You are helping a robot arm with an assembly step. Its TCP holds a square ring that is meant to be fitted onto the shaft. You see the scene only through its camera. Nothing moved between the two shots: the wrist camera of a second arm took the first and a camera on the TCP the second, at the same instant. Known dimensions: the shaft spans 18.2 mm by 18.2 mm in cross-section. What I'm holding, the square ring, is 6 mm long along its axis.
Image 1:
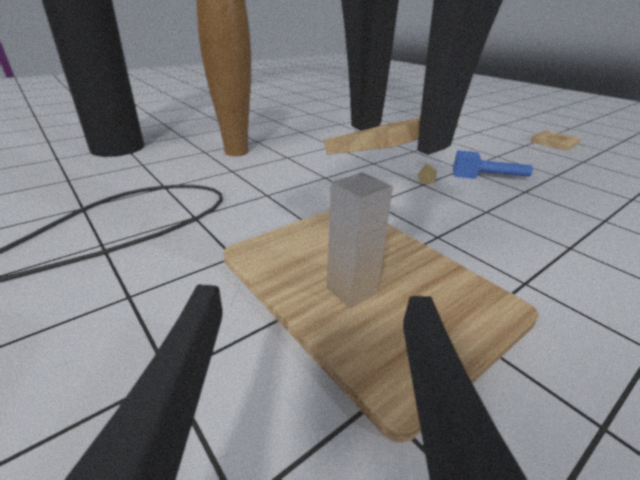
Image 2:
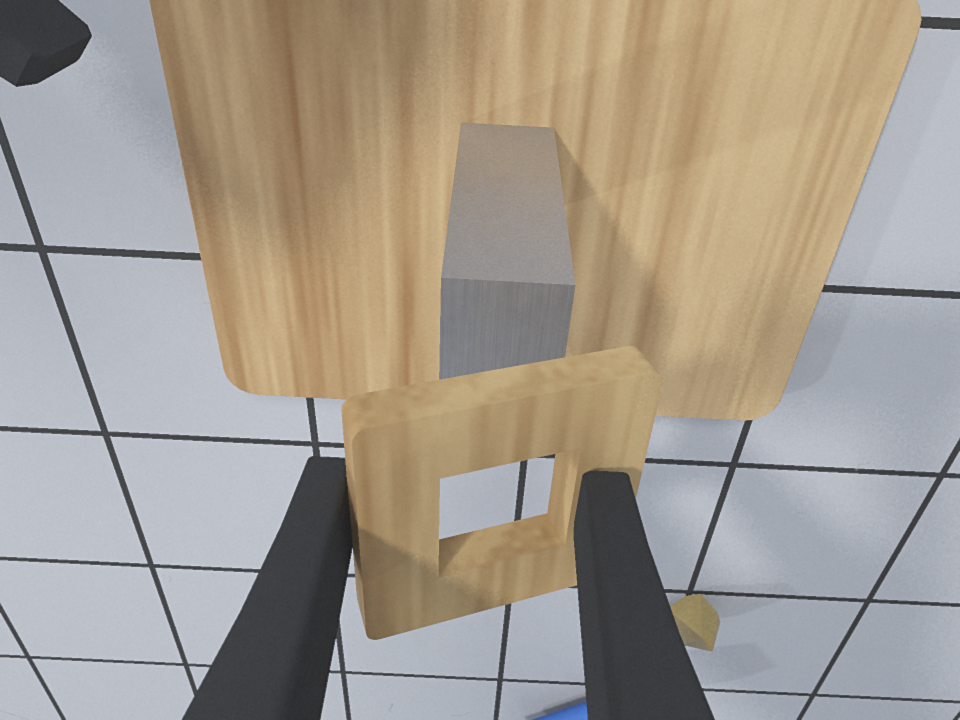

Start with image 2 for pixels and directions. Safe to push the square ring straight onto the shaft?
No. Swing the square ring's back end 21° left, pivoting on its leading end. Shift the square ring 2 mm right and 13 mm closer to the camera. Then slide it straight on.
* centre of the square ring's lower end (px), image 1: [390, 141]
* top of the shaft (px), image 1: [361, 184]
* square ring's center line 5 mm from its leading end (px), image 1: [388, 129]
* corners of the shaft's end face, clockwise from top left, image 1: [330, 181], [362, 172], [393, 186], [360, 197]
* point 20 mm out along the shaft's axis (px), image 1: [366, 136]
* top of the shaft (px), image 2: [503, 336]
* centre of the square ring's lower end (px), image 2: [491, 481]
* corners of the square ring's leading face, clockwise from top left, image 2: [339, 395], [640, 342], [599, 542], [357, 605]
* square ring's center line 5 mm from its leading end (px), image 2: [504, 507]
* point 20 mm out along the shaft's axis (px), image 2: [503, 432]
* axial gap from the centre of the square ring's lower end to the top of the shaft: 16 mm
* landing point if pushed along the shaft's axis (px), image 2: [492, 406]
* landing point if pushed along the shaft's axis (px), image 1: [385, 177]
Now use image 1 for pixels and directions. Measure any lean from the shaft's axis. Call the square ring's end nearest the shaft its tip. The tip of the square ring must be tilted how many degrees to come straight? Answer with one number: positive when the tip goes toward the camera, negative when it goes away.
-14°
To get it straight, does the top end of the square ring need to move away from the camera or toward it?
Toward
